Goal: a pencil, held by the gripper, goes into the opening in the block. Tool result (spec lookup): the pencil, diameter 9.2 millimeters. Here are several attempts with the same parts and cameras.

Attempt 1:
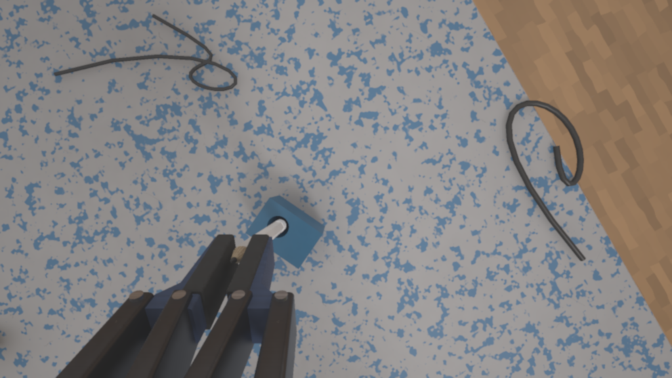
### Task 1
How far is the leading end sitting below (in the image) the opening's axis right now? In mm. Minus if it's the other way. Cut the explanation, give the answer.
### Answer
-1
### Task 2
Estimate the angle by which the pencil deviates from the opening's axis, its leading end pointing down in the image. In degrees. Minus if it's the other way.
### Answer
0.0
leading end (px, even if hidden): (280, 225)

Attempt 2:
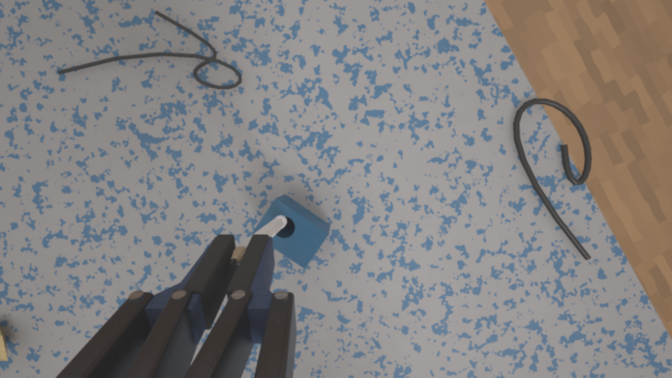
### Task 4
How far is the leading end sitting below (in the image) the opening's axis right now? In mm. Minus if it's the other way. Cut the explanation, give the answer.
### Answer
-5
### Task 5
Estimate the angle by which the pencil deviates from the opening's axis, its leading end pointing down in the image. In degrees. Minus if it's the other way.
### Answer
0.0
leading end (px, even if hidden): (281, 221)

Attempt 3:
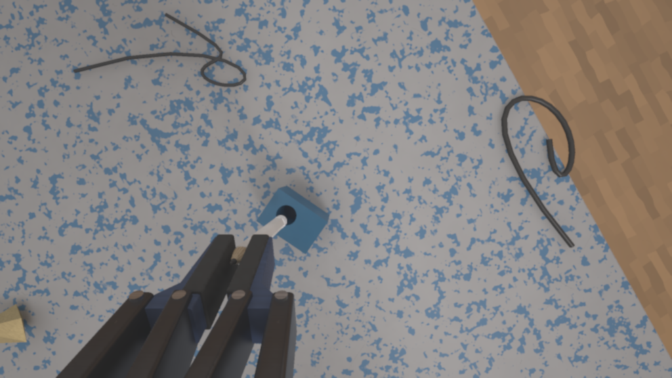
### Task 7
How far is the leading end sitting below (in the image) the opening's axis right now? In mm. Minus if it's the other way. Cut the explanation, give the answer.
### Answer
2
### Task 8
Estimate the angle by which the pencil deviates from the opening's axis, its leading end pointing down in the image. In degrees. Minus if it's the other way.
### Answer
-0.1
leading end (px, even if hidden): (281, 220)

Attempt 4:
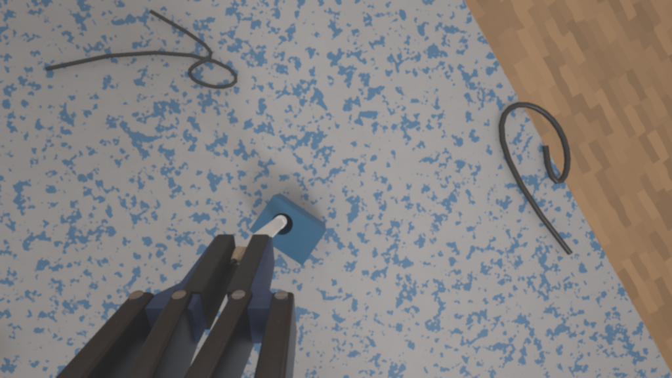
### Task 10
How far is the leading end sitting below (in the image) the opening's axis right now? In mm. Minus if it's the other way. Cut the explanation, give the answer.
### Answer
-3
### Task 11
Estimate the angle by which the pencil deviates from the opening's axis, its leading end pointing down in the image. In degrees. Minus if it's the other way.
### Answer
-2.1
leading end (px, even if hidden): (281, 221)

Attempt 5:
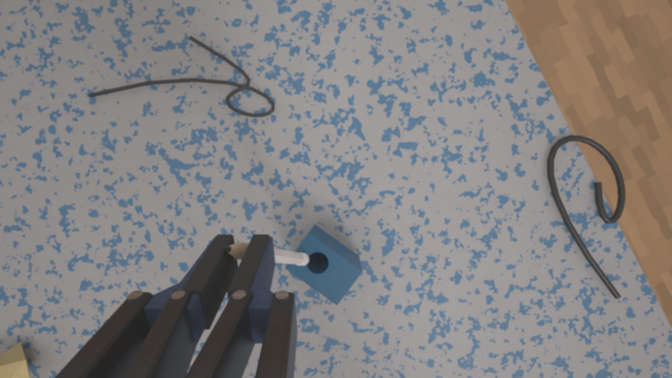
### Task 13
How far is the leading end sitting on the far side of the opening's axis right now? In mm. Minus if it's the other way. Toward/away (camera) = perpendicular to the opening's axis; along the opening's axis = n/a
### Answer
0
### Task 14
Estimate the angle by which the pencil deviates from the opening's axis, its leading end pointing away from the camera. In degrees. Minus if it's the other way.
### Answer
13.7
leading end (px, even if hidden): (303, 259)

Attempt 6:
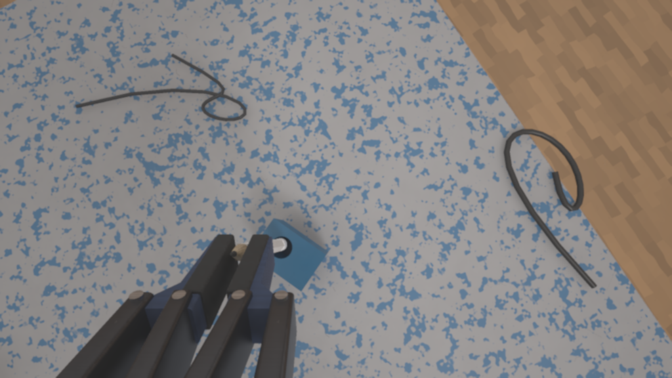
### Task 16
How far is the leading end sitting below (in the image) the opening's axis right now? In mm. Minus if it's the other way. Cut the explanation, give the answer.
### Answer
-2
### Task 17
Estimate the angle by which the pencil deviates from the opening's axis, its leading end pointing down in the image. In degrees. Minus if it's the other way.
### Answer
-0.1
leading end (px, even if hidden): (281, 244)

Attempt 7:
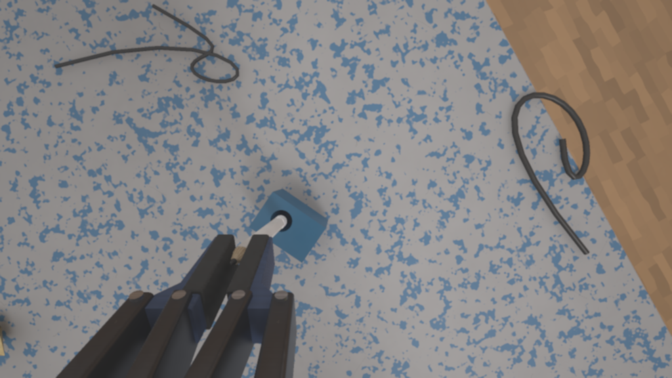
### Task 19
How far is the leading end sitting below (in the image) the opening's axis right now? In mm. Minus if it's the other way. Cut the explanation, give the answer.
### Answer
0
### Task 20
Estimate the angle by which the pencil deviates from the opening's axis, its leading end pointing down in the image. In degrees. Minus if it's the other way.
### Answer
0.0
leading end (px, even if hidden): (281, 221)

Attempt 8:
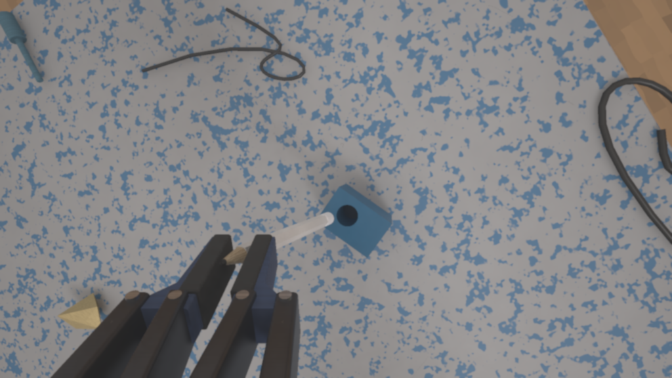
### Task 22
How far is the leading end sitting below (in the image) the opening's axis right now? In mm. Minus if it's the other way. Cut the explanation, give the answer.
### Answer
0
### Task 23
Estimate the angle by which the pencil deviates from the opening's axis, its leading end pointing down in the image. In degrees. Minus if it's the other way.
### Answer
-1.3
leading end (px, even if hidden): (328, 218)
